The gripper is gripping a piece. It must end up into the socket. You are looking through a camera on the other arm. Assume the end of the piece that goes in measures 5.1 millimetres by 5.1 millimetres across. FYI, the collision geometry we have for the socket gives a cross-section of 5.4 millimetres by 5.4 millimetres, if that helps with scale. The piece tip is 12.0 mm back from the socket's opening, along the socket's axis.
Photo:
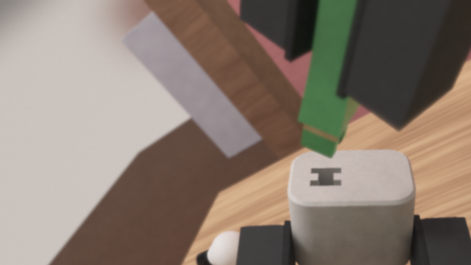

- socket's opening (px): (325, 176)
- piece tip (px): (322, 143)
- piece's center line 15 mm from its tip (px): (340, 60)
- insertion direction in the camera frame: [0.05, 0.79, 0.61]
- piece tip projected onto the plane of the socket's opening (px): (325, 206)
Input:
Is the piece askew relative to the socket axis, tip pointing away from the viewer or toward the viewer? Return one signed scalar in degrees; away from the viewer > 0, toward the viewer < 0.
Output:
15.3
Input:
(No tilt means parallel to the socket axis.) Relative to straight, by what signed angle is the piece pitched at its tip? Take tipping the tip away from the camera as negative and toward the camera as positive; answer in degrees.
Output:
-15.3°
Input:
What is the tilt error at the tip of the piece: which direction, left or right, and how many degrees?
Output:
Left, 10.8°
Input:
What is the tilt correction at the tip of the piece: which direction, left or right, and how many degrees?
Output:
Right, 10.8°
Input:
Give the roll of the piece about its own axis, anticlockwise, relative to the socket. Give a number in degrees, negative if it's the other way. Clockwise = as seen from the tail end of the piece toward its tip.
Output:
-21.2
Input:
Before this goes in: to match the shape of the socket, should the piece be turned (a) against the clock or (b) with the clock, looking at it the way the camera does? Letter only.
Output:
a
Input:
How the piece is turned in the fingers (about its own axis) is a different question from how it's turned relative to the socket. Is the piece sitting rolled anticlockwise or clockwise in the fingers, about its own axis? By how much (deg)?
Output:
18.3° anticlockwise
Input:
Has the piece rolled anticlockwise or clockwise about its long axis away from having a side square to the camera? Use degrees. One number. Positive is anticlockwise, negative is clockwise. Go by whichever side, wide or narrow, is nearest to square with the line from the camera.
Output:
-14.6
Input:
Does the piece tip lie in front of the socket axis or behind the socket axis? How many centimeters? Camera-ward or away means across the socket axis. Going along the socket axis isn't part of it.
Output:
0.8 cm in front
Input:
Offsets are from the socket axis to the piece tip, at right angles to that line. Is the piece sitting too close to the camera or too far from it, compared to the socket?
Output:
Too close
